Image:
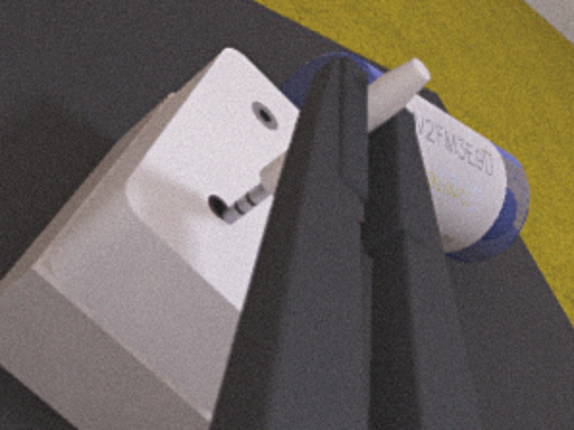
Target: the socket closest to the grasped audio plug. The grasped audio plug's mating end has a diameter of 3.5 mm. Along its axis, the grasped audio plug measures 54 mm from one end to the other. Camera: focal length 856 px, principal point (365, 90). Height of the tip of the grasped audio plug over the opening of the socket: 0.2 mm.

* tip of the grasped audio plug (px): (226, 218)
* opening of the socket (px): (219, 207)
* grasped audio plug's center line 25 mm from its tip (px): (310, 154)
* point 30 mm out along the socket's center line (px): (321, 123)
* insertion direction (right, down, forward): [-0.73, 0.60, 0.32]
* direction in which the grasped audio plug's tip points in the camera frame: [-0.73, 0.57, 0.38]
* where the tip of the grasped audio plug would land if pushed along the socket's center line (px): (225, 219)

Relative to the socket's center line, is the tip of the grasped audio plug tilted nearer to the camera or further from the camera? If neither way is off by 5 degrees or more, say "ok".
ok

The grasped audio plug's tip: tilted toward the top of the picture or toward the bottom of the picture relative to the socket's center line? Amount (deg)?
1 degree up
